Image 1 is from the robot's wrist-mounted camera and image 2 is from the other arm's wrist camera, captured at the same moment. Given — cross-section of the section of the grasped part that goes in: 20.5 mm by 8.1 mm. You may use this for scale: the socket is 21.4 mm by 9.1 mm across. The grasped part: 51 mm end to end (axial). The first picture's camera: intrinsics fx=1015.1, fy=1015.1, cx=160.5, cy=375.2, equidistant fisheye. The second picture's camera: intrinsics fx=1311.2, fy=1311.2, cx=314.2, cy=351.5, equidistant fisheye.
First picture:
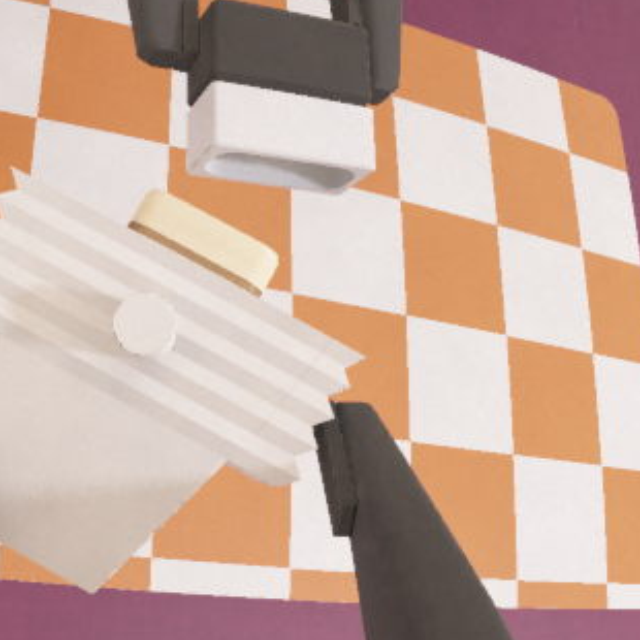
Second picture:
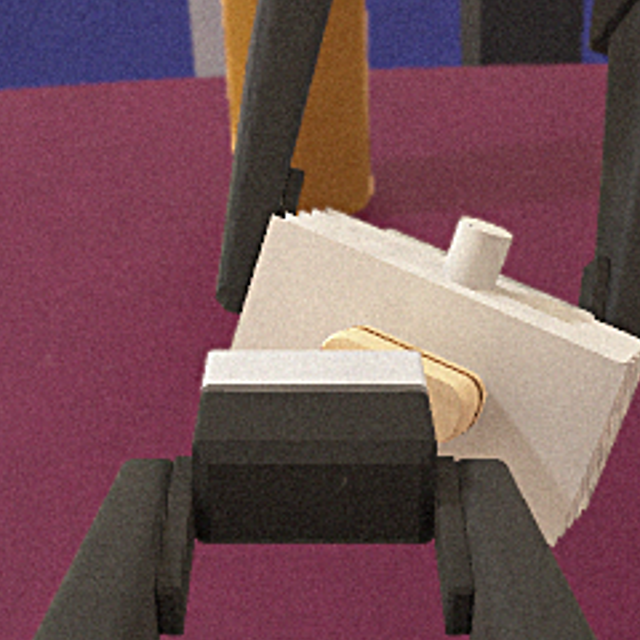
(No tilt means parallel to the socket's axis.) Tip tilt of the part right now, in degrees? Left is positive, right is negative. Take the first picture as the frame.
-28°
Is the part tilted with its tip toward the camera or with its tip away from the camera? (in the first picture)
It's tilted 3° with its tip toward the camera.
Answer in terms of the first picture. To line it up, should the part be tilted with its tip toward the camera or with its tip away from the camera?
Tilt it 3° with its tip away from the camera.
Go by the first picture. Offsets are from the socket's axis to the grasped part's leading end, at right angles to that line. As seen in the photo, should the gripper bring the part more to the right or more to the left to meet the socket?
It should bring it more to the right.
